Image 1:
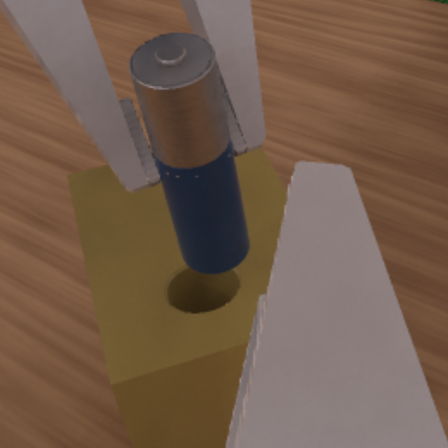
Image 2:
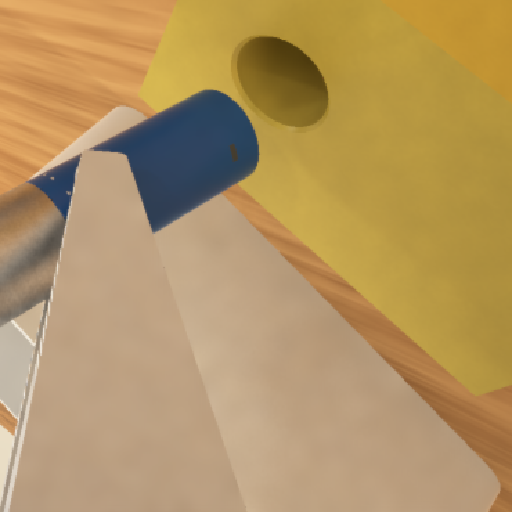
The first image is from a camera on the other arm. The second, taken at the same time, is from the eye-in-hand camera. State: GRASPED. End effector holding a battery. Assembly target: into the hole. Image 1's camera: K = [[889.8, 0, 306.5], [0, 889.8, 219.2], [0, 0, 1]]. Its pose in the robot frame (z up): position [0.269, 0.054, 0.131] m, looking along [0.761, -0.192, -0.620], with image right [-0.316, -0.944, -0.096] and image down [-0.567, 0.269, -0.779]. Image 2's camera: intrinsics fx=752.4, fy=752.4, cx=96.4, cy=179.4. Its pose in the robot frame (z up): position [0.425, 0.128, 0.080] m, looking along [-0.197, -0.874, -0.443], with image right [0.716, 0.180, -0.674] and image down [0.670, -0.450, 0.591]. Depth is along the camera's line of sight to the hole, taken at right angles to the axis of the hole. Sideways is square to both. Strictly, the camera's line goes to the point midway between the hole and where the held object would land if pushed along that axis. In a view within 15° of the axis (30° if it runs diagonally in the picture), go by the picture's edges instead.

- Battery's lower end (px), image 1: (215, 247)
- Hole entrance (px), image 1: (202, 285)
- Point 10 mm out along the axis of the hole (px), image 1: (194, 249)
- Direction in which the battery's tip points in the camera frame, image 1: [0.07, 0.64, 0.76]
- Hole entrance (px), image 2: (278, 85)
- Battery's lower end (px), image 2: (224, 133)
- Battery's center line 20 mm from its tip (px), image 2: (117, 193)
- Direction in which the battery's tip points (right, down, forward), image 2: [0.79, -0.43, 0.43]
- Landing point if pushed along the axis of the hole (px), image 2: (262, 97)
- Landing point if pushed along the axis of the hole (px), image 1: (223, 282)
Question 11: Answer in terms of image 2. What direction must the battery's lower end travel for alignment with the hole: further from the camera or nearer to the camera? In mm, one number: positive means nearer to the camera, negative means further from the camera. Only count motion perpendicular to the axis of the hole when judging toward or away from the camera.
4.3
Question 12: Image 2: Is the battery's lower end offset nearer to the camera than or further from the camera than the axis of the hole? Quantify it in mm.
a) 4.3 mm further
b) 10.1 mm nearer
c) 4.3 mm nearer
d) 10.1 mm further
a
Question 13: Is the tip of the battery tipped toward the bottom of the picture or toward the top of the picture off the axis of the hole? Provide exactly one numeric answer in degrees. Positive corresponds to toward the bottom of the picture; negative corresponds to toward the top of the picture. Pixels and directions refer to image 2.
11
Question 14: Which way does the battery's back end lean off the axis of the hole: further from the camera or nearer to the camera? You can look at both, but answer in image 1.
Nearer
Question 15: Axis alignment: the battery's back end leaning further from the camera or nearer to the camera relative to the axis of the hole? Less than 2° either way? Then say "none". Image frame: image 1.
Nearer
